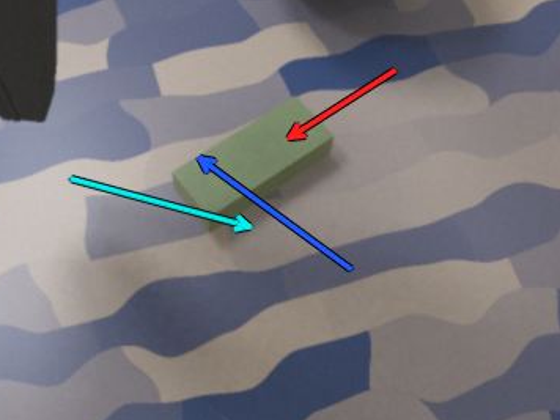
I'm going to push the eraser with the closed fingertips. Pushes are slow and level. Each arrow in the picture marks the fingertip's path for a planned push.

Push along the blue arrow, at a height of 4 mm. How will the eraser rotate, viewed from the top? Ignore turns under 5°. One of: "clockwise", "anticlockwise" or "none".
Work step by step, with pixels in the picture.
The push goes from (350, 268) to (200, 158).
In the picture, it goes mostly left.
The center of mass is at (253, 162).
The push's line passes below the center of mass.
Pushing left, below the center of mass, turns it clockwise.
Answer: clockwise
